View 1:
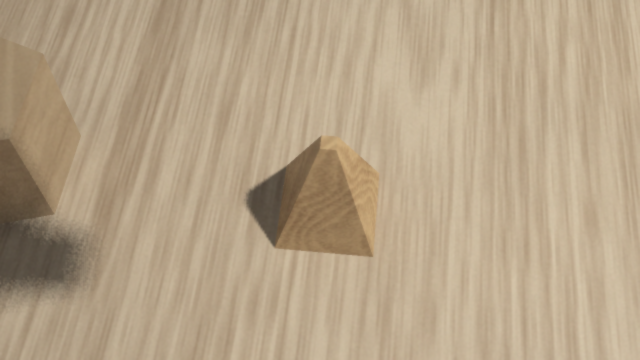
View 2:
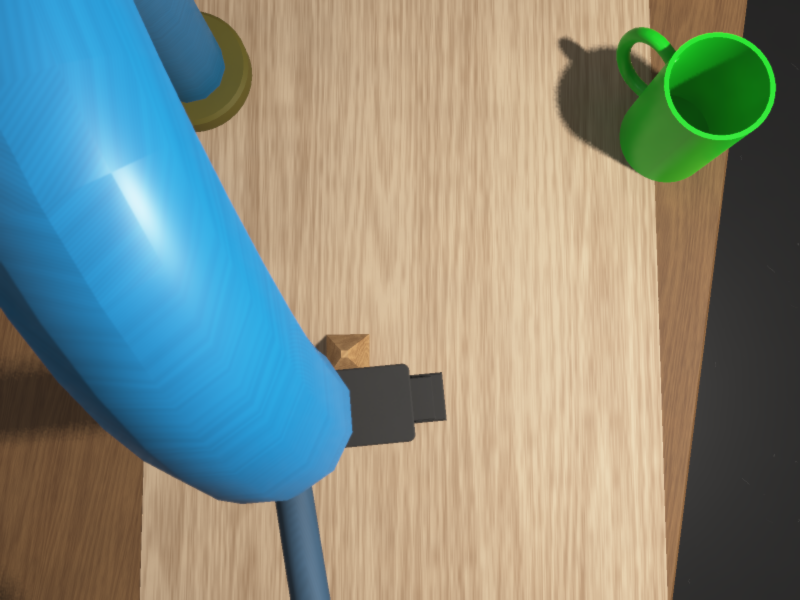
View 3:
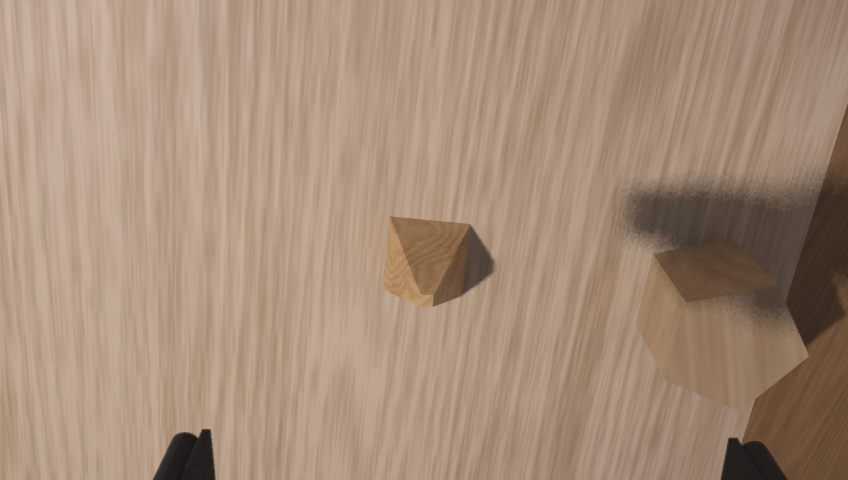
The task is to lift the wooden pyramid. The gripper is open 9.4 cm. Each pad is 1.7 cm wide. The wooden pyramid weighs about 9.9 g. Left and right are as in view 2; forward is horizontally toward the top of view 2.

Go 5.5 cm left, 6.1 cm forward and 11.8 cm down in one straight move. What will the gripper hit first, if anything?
Nothing
